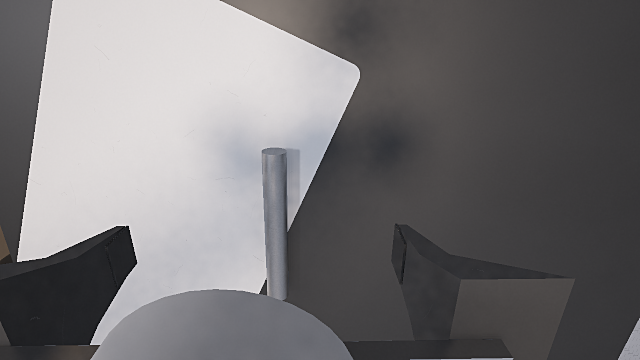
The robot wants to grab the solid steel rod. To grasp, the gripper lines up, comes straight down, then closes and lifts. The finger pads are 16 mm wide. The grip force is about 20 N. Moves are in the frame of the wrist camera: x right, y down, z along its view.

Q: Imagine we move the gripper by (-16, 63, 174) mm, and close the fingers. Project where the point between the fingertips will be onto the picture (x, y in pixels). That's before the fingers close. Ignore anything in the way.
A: (278, 278)

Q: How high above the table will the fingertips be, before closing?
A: 9 mm

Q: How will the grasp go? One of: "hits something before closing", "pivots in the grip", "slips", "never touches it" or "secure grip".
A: secure grip
